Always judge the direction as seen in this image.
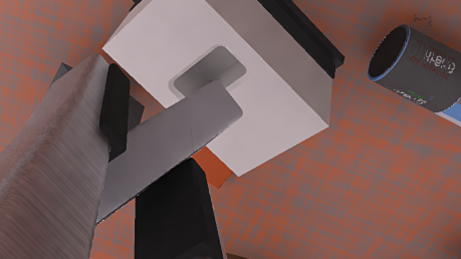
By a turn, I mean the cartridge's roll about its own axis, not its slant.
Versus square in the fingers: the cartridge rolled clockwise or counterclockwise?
counterclockwise
